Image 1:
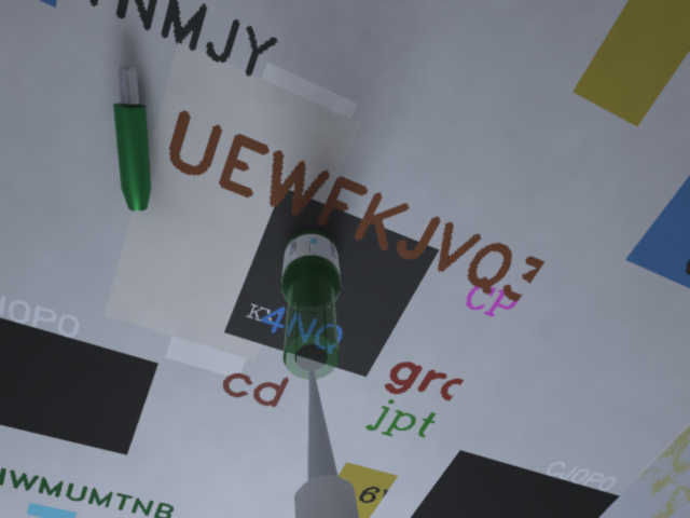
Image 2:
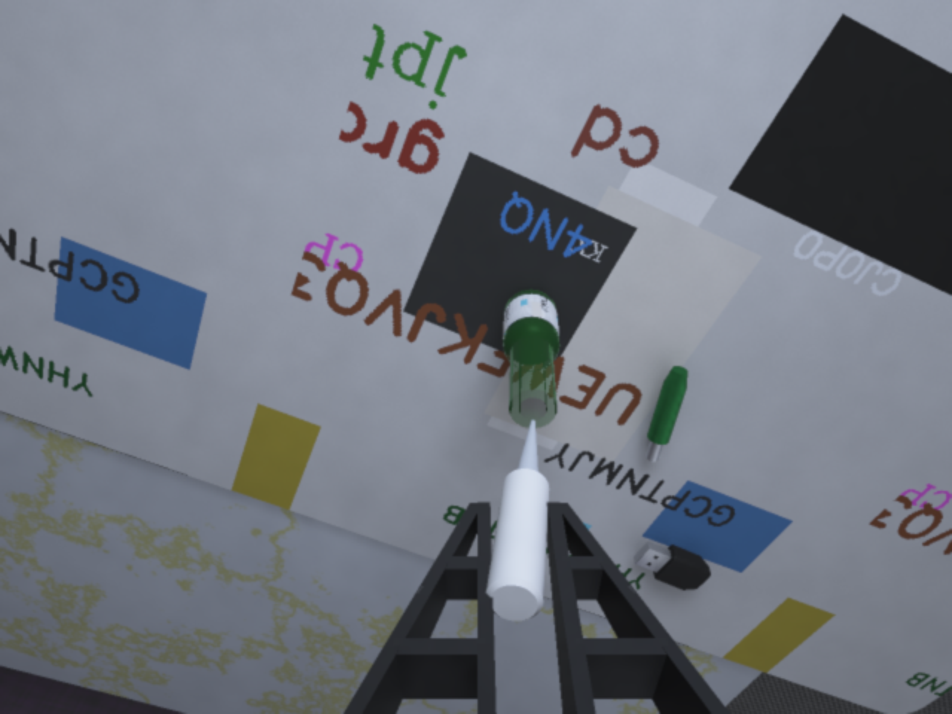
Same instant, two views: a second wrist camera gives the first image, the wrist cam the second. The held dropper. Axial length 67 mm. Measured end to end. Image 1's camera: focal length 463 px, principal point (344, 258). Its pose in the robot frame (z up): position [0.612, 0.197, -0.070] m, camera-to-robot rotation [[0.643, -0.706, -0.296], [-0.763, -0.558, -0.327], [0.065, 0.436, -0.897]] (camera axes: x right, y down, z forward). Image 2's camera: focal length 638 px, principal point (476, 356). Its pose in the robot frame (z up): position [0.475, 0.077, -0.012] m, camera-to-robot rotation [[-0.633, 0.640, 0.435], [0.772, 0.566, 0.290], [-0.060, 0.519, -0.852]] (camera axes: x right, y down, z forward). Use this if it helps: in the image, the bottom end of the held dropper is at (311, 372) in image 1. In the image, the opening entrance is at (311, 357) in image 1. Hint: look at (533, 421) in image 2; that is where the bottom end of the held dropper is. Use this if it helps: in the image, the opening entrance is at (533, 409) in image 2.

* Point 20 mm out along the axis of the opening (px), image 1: (311, 417)
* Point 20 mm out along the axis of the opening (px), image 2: (534, 453)
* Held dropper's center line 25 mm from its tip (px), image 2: (527, 473)
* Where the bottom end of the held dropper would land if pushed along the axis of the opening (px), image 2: (532, 409)
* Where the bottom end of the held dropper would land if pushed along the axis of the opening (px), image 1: (311, 356)
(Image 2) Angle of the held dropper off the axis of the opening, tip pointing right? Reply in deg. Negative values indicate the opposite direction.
+4
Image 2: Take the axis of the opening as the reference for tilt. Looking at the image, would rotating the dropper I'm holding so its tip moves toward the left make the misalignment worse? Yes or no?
No
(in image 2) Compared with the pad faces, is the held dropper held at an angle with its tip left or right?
Right
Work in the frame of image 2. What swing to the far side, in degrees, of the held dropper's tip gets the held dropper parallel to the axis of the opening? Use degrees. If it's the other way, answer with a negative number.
-6
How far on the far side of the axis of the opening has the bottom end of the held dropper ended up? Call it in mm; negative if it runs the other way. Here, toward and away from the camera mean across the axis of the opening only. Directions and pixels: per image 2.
+0.2
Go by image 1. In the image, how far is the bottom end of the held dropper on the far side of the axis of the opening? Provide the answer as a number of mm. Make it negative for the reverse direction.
-0.2
